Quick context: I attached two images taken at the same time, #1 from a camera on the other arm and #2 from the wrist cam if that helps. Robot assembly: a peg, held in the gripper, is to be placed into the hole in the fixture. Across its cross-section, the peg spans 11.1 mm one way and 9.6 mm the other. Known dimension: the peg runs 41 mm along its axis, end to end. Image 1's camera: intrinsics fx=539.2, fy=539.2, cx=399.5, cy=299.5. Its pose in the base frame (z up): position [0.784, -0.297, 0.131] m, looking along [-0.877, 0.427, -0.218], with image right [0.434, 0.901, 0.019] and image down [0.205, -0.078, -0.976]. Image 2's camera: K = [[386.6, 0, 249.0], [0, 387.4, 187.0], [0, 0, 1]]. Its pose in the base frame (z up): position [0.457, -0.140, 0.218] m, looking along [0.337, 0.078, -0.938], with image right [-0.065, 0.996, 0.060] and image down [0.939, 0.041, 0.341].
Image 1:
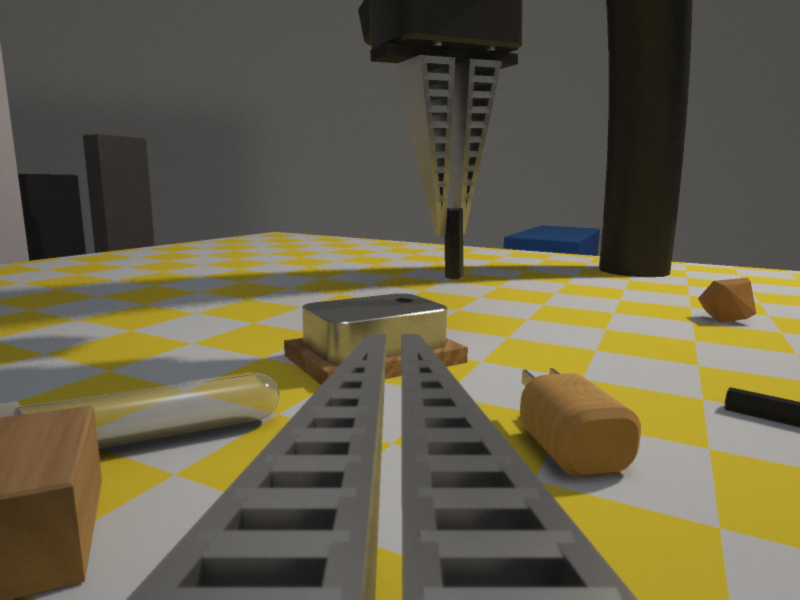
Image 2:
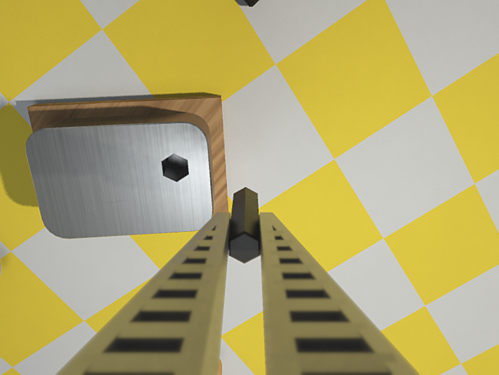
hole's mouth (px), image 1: [404, 300]
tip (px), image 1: [454, 278]
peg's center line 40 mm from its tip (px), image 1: [453, 210]
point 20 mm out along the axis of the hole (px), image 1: [404, 266]
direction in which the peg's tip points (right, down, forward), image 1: [0.04, 0.97, 0.23]
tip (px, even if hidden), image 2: [245, 199]
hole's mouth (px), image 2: [175, 167]
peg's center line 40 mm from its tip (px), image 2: [244, 246]
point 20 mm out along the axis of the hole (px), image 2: [168, 183]
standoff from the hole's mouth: 13 mm
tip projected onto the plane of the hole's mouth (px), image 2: [244, 188]
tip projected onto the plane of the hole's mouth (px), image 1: [453, 299]

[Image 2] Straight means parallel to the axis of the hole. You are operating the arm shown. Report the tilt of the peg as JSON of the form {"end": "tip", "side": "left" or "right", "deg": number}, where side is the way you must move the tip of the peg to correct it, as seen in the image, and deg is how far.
{"end": "tip", "side": "left", "deg": 4}

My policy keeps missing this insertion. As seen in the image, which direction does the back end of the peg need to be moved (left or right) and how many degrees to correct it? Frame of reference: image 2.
Right, 4 degrees

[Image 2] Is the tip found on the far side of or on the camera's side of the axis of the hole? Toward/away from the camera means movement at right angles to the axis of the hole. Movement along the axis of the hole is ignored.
far side

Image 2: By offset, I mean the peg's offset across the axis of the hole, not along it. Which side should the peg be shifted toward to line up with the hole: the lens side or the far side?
the lens side

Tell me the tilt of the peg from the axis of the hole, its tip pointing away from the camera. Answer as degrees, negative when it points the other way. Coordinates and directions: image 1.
1
